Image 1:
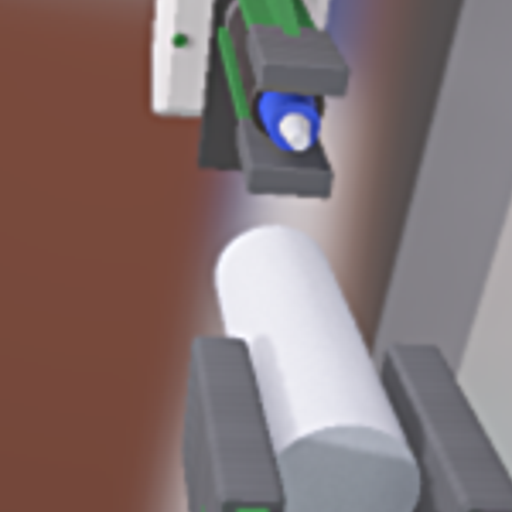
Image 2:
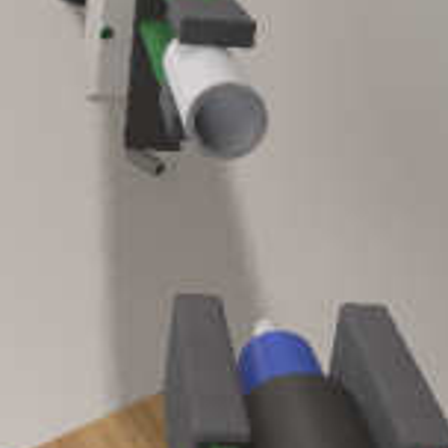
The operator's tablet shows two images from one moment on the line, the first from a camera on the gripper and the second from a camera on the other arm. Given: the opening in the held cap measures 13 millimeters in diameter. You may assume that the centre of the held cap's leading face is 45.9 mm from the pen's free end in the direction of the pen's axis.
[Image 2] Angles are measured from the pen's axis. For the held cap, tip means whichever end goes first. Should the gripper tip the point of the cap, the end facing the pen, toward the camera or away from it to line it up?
Away from it

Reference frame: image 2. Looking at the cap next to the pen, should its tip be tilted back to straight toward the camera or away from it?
Its tip should be tilted back away from the camera.
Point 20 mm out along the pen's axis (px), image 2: [241, 248]
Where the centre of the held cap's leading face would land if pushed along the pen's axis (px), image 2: [278, 261]
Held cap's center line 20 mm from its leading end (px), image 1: [300, 364]
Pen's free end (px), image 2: [266, 329]
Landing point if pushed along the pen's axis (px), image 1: [242, 138]
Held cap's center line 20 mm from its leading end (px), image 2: [210, 88]

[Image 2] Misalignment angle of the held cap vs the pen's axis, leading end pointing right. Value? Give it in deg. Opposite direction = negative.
3

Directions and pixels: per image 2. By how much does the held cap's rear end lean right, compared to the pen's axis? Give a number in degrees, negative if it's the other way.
-3
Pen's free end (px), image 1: [299, 141]

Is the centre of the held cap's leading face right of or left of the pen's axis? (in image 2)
Right
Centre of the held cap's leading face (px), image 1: [271, 275]
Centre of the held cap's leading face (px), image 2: [226, 122]

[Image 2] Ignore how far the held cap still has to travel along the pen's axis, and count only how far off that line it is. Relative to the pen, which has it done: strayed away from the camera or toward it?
toward

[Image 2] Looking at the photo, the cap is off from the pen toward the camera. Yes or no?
Yes
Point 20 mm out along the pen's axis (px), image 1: [317, 192]

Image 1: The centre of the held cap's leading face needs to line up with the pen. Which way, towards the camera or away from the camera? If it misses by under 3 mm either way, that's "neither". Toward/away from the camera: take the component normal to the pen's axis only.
Away
